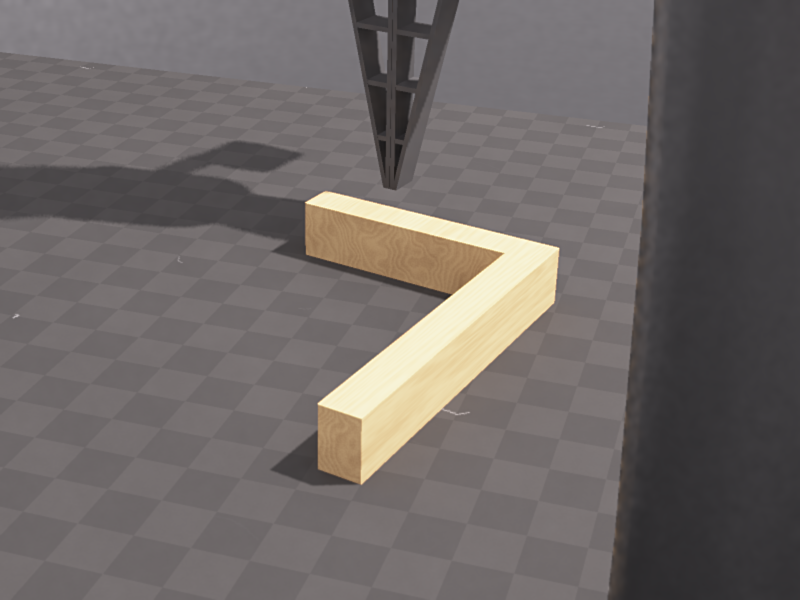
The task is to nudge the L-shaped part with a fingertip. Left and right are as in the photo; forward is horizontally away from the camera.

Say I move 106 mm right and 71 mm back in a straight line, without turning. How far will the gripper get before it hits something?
All the way
